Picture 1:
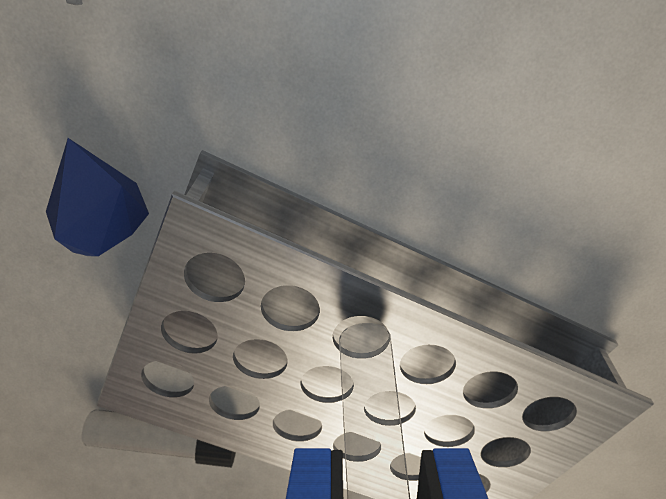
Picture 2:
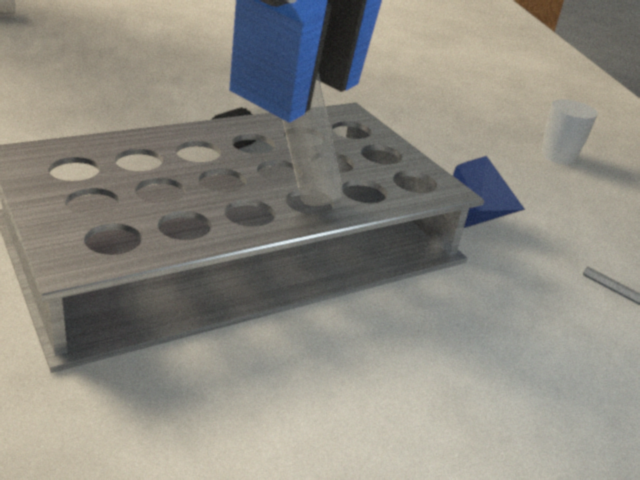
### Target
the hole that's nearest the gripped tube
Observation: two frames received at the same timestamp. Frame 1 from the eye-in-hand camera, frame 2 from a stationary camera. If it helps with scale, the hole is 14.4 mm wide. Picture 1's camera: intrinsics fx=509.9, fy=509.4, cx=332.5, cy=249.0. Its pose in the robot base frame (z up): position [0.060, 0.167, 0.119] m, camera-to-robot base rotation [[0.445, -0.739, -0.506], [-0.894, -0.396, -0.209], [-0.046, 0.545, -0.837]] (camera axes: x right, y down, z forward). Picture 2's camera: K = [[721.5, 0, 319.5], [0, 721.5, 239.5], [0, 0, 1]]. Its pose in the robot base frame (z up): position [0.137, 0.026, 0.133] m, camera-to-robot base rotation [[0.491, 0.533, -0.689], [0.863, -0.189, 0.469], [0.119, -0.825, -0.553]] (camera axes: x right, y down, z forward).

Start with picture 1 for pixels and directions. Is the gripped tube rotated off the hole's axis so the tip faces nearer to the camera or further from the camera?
nearer
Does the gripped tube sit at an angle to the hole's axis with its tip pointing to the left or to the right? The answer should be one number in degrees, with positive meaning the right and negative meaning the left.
-4
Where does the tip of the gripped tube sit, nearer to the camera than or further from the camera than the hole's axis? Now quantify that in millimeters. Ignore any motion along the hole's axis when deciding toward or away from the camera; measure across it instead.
4 mm nearer
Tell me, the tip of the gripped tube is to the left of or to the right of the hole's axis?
right
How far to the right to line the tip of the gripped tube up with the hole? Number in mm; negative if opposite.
-1
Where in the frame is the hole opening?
(361, 338)
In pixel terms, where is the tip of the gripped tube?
(364, 334)
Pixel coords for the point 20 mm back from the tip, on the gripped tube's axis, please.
(371, 417)
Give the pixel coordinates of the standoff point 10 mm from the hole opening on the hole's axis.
(361, 367)
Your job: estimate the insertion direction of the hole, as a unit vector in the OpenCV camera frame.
[0.05, -0.55, 0.84]
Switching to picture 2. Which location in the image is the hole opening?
(309, 201)
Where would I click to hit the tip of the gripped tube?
(322, 197)
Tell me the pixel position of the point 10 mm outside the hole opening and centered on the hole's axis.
(313, 171)
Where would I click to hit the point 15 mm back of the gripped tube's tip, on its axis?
(311, 149)
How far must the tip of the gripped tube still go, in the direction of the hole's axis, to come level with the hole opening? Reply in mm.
4 mm
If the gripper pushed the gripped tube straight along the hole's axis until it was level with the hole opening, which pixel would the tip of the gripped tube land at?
(321, 208)
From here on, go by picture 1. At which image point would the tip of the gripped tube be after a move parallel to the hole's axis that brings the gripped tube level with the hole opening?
(364, 324)
